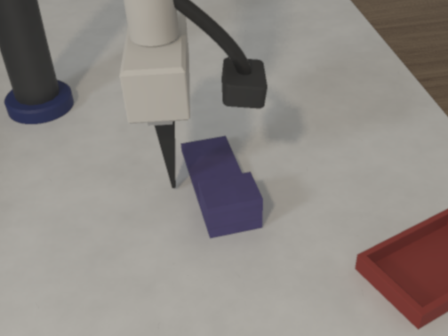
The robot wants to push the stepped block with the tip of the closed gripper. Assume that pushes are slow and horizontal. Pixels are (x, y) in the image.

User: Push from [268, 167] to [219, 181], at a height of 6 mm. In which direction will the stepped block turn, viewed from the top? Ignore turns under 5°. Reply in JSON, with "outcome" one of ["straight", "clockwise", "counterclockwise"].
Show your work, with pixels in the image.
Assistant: In the image, it goes mostly left.
The center of mass is at [223, 189]. Projected to the push's height, it's at [223, 195].
The push's line passes above the center of mass.
Pushing left, above the center of mass, turns it counterclockwise.
Answer: {"outcome": "counterclockwise"}
